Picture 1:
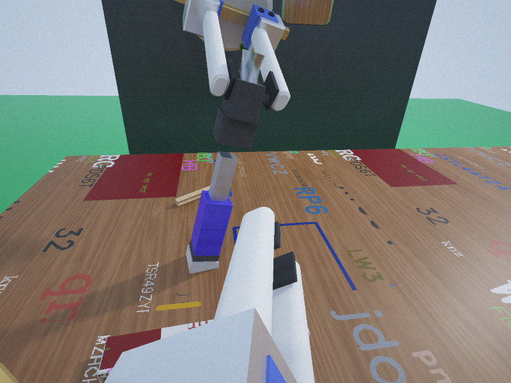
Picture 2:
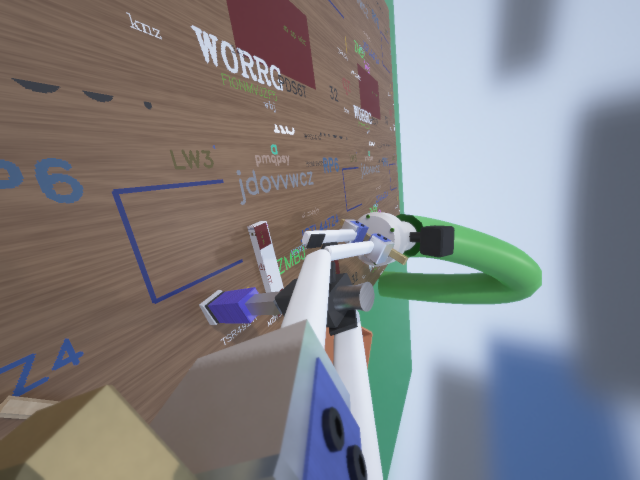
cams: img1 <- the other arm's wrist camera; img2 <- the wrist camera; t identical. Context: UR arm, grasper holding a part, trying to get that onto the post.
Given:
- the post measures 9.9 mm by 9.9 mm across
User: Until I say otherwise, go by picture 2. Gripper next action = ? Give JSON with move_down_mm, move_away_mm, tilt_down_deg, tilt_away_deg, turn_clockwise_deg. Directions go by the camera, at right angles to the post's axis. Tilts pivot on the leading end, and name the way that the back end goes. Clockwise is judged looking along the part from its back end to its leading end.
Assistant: {"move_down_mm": -0.1, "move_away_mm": 0.0, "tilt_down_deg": 0, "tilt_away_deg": 0, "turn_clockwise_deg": -4}
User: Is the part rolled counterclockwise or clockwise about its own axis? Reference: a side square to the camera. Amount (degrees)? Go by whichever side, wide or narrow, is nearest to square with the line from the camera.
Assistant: Counterclockwise, 33°
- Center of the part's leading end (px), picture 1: [231, 141]
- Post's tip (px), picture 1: [228, 155]
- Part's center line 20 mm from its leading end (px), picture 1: [239, 107]
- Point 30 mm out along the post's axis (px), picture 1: [240, 105]
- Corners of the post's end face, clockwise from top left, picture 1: [218, 150], [233, 153], [238, 159], [221, 157]
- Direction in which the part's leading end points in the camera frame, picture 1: [-0.27, 0.89, 0.38]
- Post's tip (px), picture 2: [281, 302]
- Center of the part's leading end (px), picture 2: [292, 301]
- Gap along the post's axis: 8.7 mm
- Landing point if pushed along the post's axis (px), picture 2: [282, 302]
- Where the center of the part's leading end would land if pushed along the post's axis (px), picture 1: [227, 155]
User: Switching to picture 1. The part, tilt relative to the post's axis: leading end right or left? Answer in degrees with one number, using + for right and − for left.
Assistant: 0
